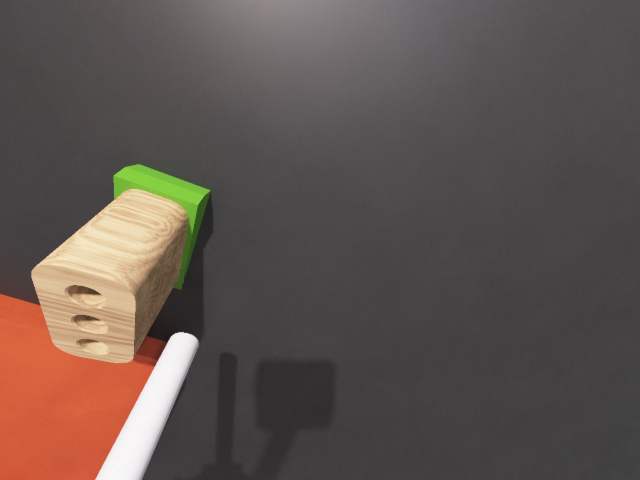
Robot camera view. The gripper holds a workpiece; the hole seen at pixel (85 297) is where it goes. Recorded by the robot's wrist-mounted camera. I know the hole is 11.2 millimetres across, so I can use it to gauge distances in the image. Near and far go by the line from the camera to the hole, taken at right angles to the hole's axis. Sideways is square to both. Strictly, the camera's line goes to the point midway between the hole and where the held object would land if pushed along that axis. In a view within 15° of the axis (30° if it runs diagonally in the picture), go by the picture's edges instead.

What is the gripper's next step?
Tilt the workpiece's back end 2° right, pivoting on its tip. Shift the workpiece 35.2 mm left and 1.5 mm closer to the camera. Then push it straight in.
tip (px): (185, 339)
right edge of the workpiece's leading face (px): (197, 344)
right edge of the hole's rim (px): (104, 304)
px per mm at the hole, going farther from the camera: 1.6
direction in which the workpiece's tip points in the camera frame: [0.04, -0.62, 0.79]
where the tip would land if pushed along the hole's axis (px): (187, 335)
